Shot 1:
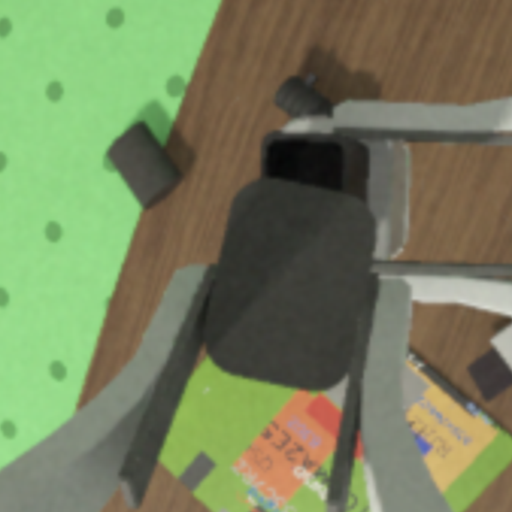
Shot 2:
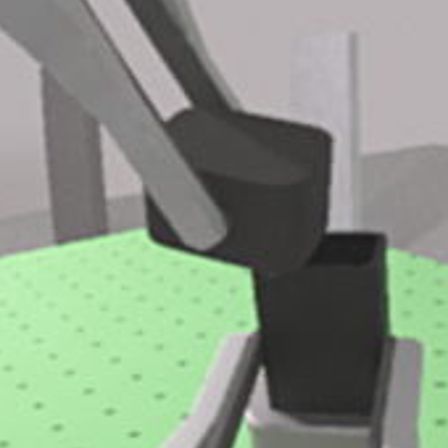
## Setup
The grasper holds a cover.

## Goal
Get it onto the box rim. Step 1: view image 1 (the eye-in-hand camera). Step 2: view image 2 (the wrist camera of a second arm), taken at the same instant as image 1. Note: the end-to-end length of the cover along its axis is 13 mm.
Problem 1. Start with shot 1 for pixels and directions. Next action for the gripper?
Tilt the cover's tail end 9.1° to the left and 7.5° toward the bottom of the picture, pivoting on its leading end. Roll it 9.1° anticlockwise, as seen from its tail end. Shift the cover 1 mm to the right and 11 mm toward the top of the picture. Then guide it straight on.
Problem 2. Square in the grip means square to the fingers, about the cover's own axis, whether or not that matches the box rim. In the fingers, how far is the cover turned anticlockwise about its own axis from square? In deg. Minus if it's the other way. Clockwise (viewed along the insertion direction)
-8.4
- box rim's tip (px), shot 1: [302, 199]
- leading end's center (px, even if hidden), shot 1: [294, 287]
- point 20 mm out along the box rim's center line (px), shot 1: [266, 202]
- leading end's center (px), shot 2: [238, 228]
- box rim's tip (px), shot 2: [319, 248]
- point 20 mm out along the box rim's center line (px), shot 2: [308, 97]
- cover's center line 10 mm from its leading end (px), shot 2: [237, 160]
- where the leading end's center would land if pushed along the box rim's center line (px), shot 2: [240, 245]
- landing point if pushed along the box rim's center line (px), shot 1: [298, 285]
